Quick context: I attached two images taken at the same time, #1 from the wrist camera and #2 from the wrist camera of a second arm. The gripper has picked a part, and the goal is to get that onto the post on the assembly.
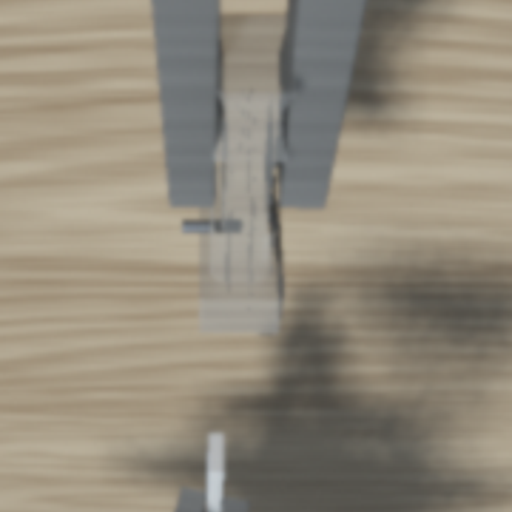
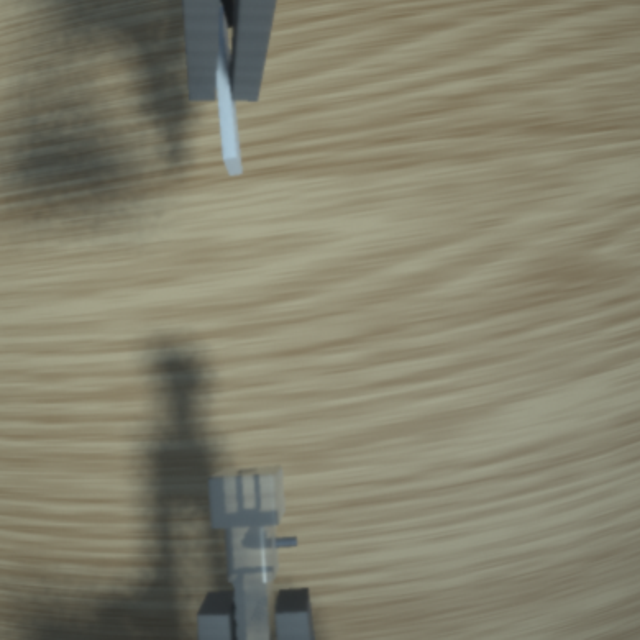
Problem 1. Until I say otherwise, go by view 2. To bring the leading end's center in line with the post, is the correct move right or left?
right
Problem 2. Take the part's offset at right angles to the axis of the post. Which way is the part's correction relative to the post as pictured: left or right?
Right
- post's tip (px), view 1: (216,452)
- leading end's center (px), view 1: (238,283)
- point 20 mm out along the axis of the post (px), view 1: (219,403)
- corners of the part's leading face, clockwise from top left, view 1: (198,235), (275,236), (279,334), (198,334)
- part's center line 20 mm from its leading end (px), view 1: (244,191)
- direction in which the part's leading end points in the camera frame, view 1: [-0.01, 0.48, 0.87]
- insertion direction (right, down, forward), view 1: [-0.01, 0.48, 0.87]
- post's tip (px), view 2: (233,166)
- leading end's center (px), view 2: (247,471)
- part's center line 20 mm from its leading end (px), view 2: (254,581)
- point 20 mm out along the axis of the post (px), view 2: (241,267)
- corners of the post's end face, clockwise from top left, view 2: (222,159), (236,157), (242,173), (229,175)
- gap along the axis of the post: 56.1 mm
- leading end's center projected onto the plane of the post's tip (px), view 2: (224,167)
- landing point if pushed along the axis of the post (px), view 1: (225,453)
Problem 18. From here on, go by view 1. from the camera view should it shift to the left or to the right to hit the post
to the left
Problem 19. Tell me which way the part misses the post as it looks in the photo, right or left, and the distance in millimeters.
Right, 1.7 millimeters
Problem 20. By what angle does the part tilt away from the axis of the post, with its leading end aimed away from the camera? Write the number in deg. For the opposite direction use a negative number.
0
